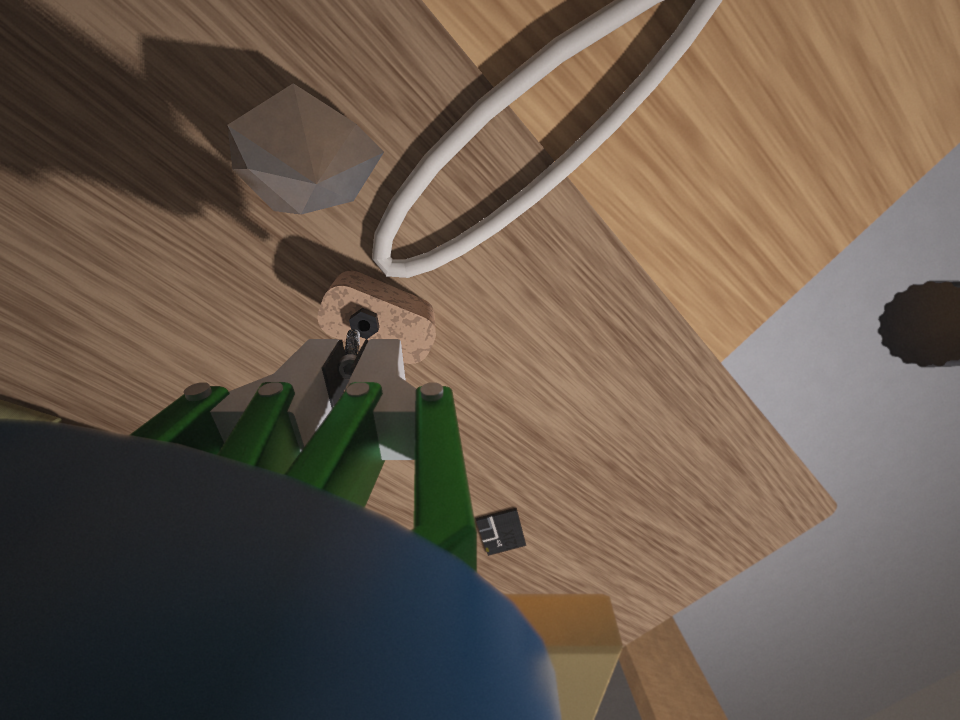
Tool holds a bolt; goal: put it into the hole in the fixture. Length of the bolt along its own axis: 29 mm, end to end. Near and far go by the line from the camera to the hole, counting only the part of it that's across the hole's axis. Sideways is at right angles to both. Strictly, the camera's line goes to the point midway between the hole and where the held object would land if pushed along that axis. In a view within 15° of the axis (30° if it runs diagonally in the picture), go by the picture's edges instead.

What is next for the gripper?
Tilt the bolt's back end 5 deg to the left and 8 deg further from the camera, pivoting on its tip. Shift the bolt 2.2 mm to the right and 1.4 mm further from the camera. Then guide it straight in.
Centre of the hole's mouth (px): (363, 325)
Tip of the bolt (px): (353, 334)
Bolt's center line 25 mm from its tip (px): (350, 364)
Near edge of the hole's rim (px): (365, 320)
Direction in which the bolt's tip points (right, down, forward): [-0.26, -0.37, 0.89]
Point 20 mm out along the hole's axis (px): (354, 350)
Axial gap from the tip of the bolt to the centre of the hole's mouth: 12.3 mm
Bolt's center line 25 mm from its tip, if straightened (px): (338, 372)
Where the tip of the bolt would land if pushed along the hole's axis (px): (359, 320)
